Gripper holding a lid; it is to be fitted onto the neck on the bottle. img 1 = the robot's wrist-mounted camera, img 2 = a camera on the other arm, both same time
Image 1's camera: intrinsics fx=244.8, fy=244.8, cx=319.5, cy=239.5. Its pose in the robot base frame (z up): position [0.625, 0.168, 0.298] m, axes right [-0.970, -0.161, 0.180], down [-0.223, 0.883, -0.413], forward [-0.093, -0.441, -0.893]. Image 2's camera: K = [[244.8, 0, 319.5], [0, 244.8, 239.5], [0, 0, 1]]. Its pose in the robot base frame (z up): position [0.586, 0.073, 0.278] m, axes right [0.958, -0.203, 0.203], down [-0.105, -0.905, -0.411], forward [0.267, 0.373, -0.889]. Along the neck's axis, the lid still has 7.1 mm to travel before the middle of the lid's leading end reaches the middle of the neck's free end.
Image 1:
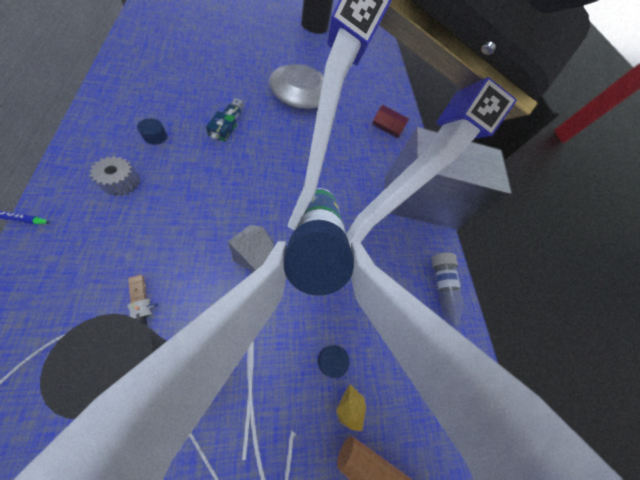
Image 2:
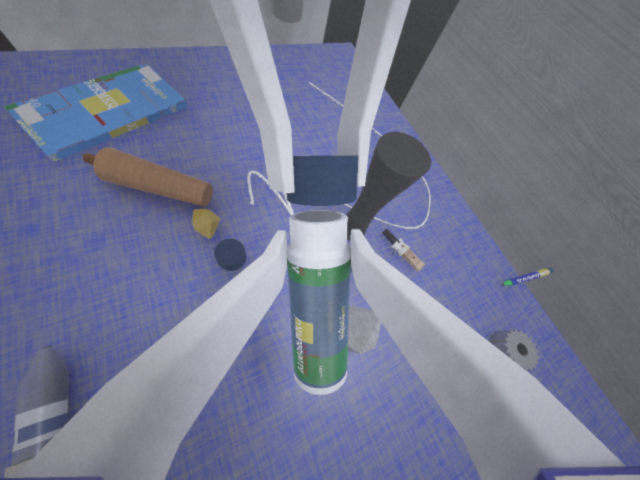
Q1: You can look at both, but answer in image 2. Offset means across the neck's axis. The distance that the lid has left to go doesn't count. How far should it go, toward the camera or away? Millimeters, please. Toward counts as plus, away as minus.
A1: -1.5 mm
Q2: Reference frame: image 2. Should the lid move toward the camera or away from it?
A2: away
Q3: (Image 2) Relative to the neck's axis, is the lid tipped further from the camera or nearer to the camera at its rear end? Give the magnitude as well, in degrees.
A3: 0°
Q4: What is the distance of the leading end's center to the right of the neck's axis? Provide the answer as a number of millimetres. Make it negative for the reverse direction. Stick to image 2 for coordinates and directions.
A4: 1.4
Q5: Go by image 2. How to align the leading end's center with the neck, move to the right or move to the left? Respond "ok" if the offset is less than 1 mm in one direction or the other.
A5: left
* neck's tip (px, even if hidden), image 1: [319, 246]
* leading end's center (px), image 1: [318, 248]
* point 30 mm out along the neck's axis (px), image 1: [320, 279]
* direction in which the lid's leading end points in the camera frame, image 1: [0.00, -0.37, 0.93]
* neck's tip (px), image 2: [318, 215]
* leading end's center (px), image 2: [321, 199]
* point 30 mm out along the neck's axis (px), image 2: [317, 136]
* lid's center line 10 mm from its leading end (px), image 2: [321, 172]
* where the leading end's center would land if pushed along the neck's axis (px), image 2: [321, 216]
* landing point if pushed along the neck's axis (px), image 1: [318, 242]
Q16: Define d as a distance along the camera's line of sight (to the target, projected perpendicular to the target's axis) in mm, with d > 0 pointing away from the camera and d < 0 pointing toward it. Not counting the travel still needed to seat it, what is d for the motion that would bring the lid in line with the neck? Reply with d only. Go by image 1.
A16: 2.0
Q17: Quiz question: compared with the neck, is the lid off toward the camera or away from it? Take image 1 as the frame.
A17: Toward it
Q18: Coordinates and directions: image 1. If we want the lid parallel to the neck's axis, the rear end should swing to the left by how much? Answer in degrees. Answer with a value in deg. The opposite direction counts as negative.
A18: 0
